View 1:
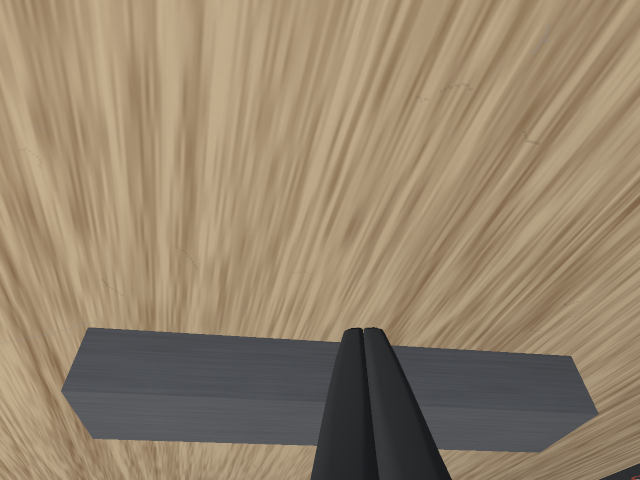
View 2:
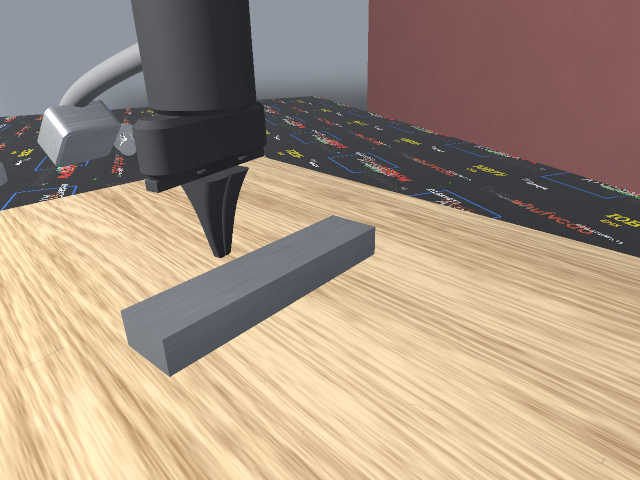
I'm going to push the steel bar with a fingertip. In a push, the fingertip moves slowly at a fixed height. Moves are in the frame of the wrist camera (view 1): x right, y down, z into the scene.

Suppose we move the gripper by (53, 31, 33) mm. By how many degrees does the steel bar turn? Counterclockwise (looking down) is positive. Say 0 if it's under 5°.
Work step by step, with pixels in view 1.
The push goes from (362, 332) to (506, 401).
In view 1, it goes mostly right.
The center of mass is at (337, 396). Projected to the push's height, it's at (337, 401).
The push's line passes above the center of mass.
Pushing right, above the center of mass, turns it clockwise.
Answer: -10

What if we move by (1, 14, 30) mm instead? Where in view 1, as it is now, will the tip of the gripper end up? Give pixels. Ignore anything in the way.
(355, 353)

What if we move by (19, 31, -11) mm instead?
(445, 472)

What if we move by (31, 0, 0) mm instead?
(478, 332)

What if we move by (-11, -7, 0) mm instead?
(320, 306)

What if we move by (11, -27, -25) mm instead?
(431, 229)

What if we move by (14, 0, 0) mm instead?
(414, 334)
